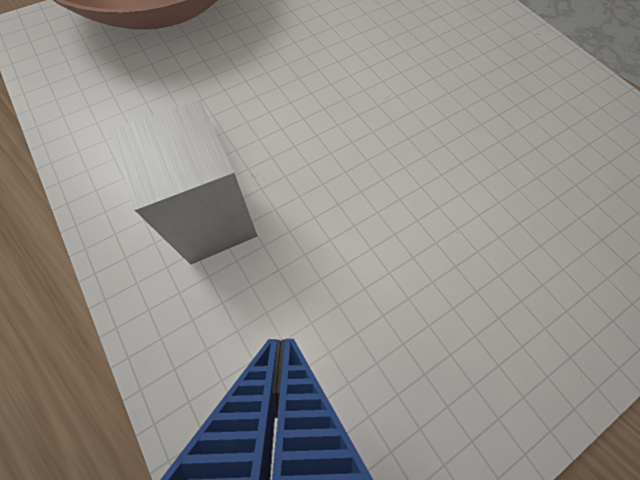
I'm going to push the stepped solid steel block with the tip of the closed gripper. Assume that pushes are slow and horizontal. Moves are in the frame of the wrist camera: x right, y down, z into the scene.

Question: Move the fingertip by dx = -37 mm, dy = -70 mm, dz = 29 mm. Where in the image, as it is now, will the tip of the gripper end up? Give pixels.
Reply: (205, 170)

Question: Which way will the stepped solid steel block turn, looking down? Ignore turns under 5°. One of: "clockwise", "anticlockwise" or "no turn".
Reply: anticlockwise

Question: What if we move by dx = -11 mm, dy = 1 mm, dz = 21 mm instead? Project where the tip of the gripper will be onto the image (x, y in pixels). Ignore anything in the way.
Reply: (261, 337)

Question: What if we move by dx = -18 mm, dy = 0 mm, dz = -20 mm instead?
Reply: (211, 374)

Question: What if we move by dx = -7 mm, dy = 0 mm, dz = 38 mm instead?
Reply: (276, 323)

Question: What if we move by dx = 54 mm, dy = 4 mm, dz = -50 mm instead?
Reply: (519, 455)

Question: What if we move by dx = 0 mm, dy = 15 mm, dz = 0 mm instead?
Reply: (281, 393)

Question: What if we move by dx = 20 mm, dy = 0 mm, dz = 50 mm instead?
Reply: (332, 318)

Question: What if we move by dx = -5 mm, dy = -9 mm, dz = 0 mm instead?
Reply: (268, 324)

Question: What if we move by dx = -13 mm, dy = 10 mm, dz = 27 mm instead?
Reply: (259, 353)
